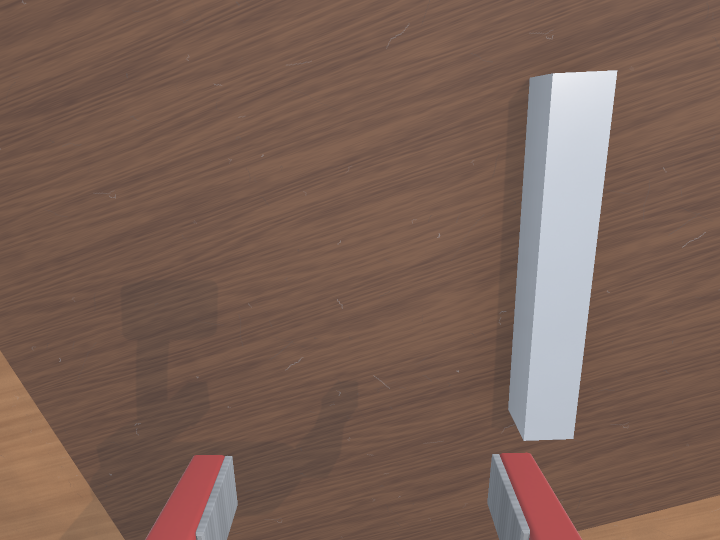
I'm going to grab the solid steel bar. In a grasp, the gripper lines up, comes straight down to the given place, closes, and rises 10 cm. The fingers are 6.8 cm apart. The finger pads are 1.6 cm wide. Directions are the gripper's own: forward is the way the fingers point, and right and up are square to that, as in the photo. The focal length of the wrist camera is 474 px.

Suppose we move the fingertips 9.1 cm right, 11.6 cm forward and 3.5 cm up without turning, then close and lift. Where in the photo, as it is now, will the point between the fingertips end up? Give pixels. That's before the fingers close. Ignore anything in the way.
(552, 237)

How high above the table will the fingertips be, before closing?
1.4 cm

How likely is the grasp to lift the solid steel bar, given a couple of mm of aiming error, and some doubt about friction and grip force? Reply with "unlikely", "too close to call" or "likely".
likely
